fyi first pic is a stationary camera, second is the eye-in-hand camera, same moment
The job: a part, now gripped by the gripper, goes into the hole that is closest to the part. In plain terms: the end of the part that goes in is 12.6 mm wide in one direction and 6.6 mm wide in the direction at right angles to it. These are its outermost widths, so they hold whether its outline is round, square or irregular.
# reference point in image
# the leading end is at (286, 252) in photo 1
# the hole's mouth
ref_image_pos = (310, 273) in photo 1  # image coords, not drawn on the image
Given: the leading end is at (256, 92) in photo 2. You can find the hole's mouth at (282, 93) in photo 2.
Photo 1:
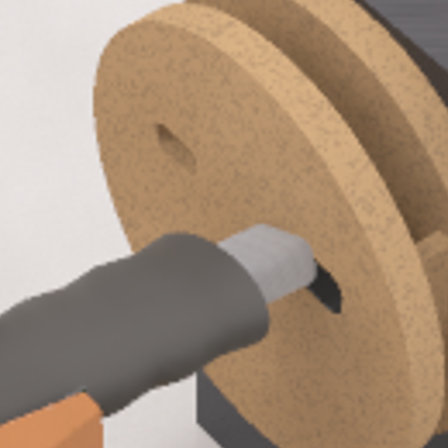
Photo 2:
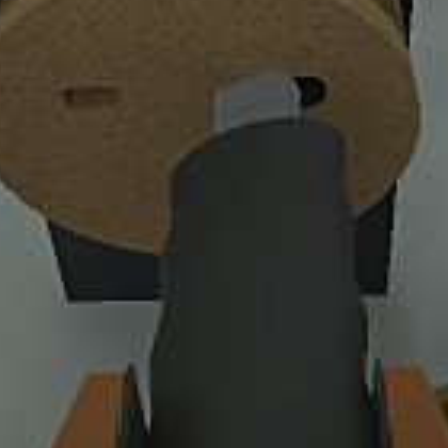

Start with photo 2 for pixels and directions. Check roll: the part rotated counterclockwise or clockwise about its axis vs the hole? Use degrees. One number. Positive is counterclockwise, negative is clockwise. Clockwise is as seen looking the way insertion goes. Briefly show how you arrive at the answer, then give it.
Across its leading end, its midline runs from (221, 105) to (292, 78)
Matched to the hole, that would run from (217, 93) to (296, 91)
So it's rolled about 25° counterclockwise
Answer: 25
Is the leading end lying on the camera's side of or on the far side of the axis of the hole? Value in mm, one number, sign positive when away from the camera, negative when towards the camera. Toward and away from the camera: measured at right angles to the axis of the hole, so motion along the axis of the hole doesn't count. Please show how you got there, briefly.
Photo 2: leading end at (256, 92), hole at (282, 93)
Photo 1: leading end at (286, 252), hole at (310, 273)
Let g be the gap along the axis, d the offset away from photo 2's camera, and s the offset to the right in photo 2
s ≈ -3.9 mm
In photo 2 it looks -0.2 mm out along the axis: 0.79 g + 0.61 d + 0.01 s = -0.2
In photo 1 it looks -4.1 mm across the axis (down is positive): 0.55 d + 0.83 s = -4.1
Solving: g = 1.0 mm, d = -1.6 mm
Answer: -1.6
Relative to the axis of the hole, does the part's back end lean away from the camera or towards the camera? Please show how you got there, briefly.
If it were straight, the part would be seen about 52° from end-on
It's seen about 45° from end-on
Its back end leans 52 - 45 = 7° towards the camera, so its leading end points away from the camera
Answer: Towards
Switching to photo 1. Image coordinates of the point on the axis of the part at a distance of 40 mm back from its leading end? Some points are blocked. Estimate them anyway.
(46, 366)
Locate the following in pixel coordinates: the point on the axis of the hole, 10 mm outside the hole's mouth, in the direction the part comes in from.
(252, 308)
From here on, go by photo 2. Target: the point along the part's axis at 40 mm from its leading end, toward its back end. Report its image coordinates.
(256, 380)
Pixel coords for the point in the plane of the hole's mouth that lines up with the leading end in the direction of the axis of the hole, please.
(256, 86)
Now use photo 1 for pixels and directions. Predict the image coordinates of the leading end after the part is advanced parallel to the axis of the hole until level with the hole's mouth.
(292, 248)
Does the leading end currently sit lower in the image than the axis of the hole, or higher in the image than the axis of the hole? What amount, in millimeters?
Higher, 4.1 mm
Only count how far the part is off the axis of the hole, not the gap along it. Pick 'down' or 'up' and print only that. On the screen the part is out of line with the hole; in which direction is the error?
up
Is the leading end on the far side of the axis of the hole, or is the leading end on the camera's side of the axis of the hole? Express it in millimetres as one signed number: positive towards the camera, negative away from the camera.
-0.9
